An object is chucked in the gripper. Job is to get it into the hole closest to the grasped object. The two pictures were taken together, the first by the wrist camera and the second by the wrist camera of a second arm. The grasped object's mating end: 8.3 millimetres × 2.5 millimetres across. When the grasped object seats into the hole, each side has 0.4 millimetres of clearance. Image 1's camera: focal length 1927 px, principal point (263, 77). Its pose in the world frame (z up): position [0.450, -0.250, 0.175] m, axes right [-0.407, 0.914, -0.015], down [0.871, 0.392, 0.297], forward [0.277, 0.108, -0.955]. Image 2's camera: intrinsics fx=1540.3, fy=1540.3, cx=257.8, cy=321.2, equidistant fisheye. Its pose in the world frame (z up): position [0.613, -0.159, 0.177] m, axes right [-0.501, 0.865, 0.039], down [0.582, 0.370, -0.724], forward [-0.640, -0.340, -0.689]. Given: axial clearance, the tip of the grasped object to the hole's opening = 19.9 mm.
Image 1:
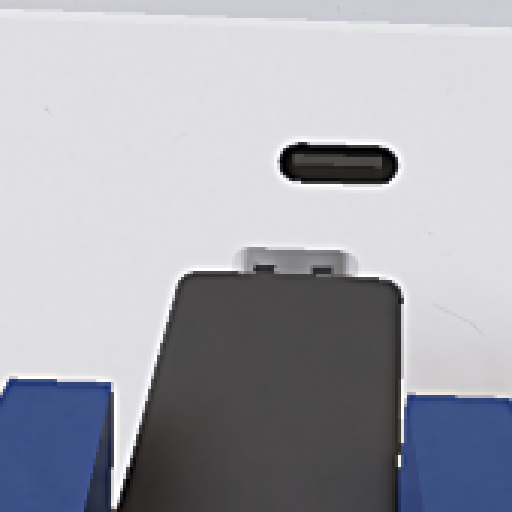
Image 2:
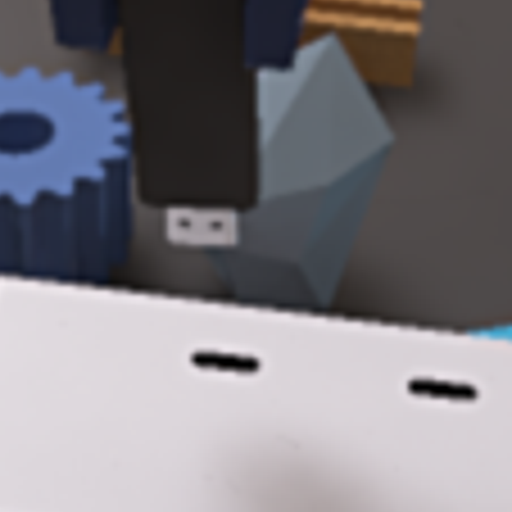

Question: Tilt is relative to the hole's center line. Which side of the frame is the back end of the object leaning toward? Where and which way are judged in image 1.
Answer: Left
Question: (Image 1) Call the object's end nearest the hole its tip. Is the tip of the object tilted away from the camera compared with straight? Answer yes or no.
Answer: no
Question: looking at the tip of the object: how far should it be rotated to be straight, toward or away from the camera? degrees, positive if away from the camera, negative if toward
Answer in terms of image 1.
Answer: +3°
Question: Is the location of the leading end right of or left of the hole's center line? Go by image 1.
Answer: Left
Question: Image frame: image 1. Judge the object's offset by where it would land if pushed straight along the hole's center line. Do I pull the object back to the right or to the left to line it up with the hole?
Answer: right
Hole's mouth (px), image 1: (338, 163)
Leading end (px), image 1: (296, 264)
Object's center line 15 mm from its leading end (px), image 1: (280, 377)
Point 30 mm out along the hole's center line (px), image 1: (349, 334)
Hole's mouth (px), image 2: (225, 362)
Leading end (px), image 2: (203, 238)
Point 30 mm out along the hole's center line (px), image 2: (232, 174)
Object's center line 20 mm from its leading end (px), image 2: (193, 104)
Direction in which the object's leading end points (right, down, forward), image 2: [0.03, 0.69, 0.72]
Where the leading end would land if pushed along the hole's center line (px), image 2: (200, 358)
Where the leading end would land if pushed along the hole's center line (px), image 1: (295, 161)
